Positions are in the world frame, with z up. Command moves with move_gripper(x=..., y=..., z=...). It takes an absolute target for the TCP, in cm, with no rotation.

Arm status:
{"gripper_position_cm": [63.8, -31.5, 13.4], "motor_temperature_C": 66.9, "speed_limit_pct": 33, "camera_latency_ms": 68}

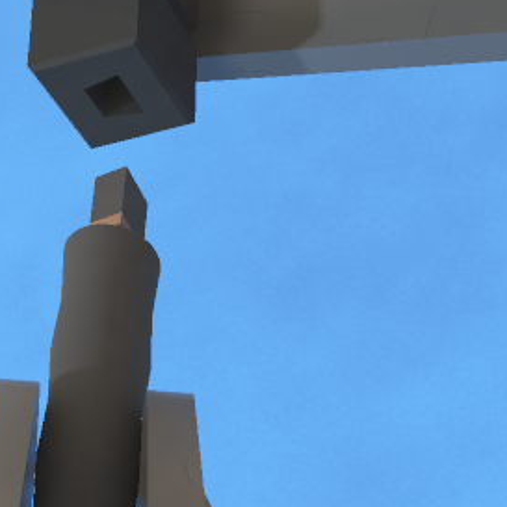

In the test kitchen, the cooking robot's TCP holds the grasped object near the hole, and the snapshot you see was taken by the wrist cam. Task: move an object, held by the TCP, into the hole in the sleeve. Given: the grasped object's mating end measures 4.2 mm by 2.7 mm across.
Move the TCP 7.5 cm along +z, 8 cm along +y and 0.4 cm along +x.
move_gripper(x=64.2, y=-23.5, z=20.9)
